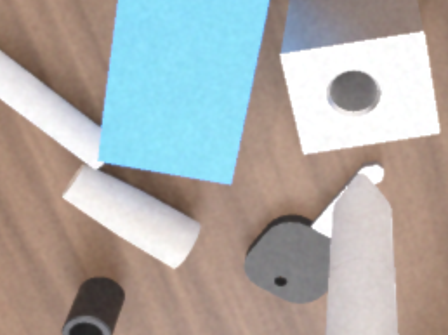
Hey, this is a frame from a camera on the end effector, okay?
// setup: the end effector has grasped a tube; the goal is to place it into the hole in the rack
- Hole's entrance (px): (353, 93)
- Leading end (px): (361, 178)
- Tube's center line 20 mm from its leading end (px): (361, 269)
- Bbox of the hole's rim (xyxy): [329, 72, 377, 113]
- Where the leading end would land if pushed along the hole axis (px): (358, 71)
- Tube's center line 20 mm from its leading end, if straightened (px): (364, 268)

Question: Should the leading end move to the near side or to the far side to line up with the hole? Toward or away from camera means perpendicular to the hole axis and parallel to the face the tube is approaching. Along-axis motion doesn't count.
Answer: Far side

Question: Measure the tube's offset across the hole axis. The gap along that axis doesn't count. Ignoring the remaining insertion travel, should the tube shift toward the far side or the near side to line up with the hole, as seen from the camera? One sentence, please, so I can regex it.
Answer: It should shift toward the far side.

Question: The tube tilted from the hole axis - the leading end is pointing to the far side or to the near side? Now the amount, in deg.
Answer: 0°

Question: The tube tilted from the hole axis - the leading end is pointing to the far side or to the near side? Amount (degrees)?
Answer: 0°
